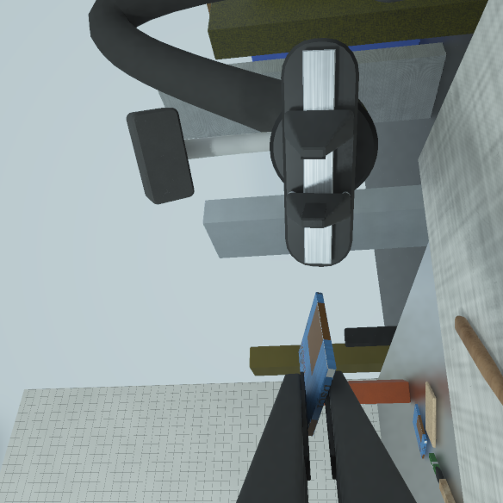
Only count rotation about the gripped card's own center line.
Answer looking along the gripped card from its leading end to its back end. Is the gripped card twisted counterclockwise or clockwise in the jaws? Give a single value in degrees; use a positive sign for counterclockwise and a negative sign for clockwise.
17
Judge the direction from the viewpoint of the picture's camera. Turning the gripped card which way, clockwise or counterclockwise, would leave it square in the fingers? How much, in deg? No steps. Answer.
counterclockwise, 17 deg
